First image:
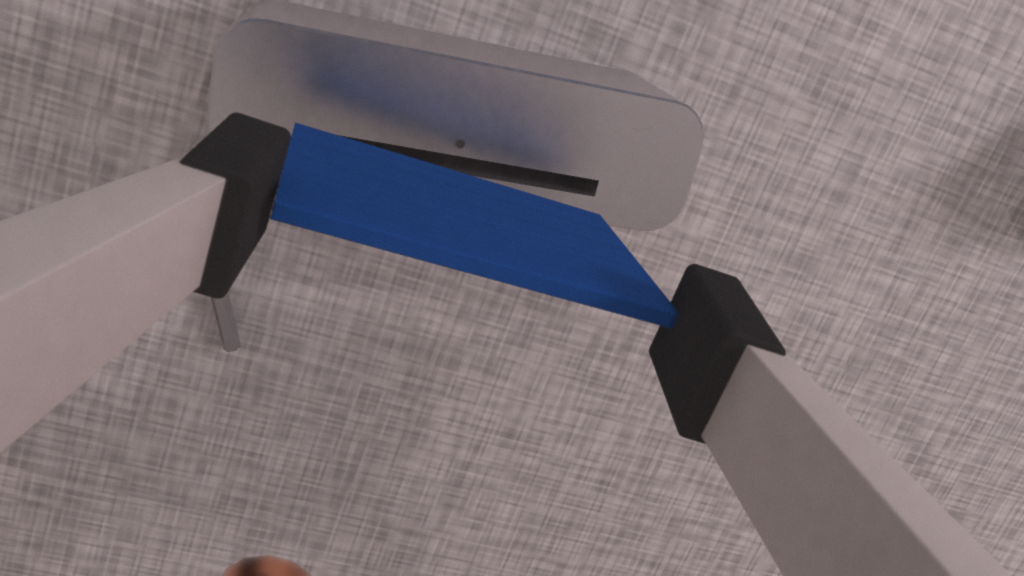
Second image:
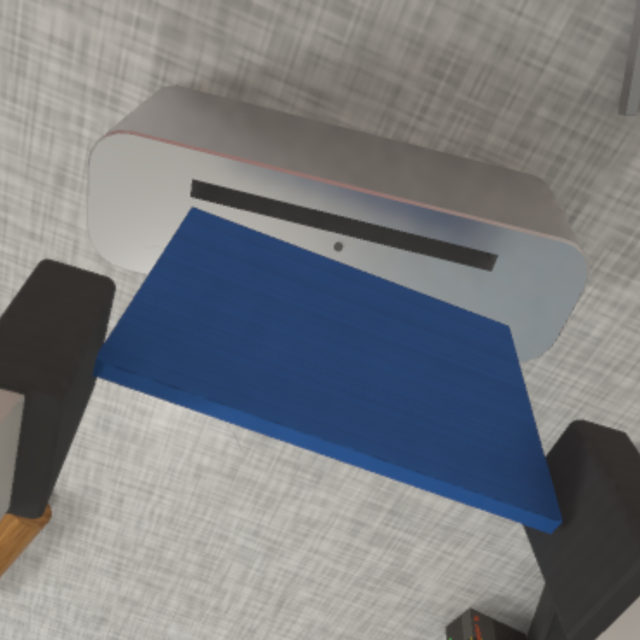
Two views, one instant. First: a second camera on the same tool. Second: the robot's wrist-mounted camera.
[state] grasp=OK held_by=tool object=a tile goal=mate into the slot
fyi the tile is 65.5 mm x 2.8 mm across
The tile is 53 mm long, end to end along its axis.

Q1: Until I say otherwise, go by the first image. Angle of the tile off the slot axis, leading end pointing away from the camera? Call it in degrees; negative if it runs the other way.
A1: 0
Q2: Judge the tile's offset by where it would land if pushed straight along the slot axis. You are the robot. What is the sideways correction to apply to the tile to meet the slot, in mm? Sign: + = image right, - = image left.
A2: +2 mm
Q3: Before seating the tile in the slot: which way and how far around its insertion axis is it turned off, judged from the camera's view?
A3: clockwise 7°
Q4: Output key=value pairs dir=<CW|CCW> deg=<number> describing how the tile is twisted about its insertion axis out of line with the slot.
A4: dir=CW deg=7
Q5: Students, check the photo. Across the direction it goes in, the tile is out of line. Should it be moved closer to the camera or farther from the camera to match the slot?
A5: Farther
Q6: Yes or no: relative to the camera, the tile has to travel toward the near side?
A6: No
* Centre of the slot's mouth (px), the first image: (456, 164)
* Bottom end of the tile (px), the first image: (452, 176)
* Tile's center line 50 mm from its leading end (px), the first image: (484, 262)
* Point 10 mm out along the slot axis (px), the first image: (461, 176)
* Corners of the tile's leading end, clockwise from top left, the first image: (295, 122), (599, 214), (594, 226), (291, 135)
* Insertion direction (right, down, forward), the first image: [-0.16, -0.37, 0.91]
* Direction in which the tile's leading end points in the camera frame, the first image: [-0.16, -0.37, 0.91]
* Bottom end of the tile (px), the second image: (352, 273)
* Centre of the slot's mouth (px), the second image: (343, 226)
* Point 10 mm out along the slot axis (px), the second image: (341, 245)
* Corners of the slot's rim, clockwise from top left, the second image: (192, 178), (498, 255), (491, 271), (189, 197)
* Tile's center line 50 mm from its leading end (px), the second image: (335, 435)
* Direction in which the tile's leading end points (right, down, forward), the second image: [0.13, -0.60, 0.79]
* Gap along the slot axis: 18 mm
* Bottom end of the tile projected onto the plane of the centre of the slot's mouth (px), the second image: (355, 236)
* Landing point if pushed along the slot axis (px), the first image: (444, 155)
